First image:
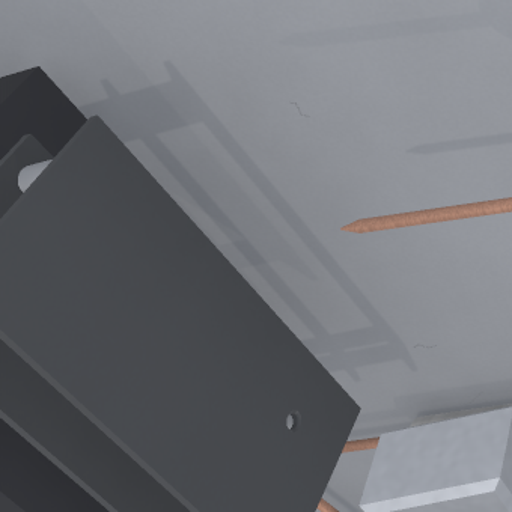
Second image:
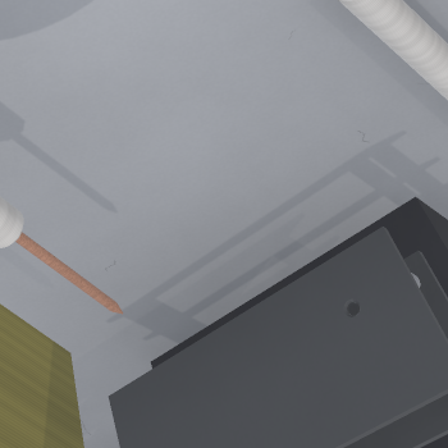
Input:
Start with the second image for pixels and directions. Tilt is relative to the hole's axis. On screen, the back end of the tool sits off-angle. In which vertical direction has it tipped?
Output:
Up
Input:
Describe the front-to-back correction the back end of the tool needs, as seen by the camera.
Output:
Leaning away from the camera
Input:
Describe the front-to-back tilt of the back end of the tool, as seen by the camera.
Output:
Leaning toward the camera
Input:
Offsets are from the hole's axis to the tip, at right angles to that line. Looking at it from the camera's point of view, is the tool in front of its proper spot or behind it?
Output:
behind
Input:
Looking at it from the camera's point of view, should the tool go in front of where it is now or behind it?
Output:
front
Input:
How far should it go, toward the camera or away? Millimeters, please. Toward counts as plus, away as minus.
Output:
+27.7 mm
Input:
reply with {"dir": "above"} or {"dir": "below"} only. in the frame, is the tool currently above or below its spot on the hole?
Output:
{"dir": "below"}
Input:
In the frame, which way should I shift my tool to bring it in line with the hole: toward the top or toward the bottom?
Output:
top
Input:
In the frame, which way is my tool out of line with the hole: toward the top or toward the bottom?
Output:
bottom
